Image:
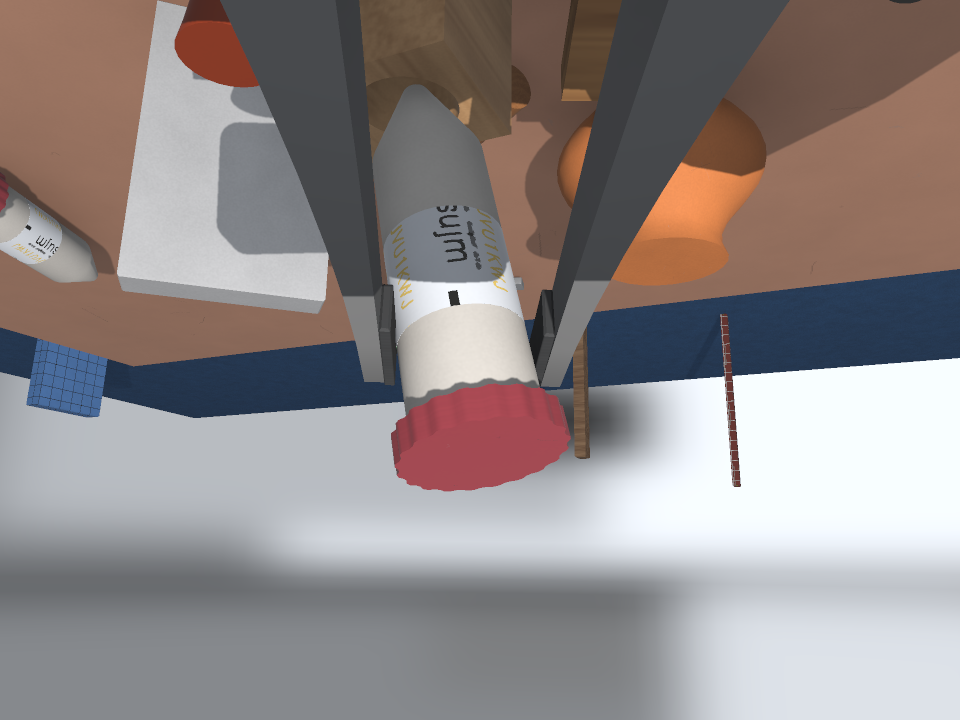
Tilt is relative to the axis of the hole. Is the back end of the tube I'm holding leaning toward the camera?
Yes.
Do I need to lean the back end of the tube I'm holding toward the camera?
No.
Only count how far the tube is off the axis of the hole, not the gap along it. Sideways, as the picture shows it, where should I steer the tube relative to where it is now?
Further left
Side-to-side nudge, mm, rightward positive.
-1.8 mm
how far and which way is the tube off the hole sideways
1.8 mm right
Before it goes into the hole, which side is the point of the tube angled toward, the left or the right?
It's angled toward the left.
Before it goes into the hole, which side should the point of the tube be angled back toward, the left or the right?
It should be angled back toward the right.
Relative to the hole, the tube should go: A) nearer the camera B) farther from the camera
B
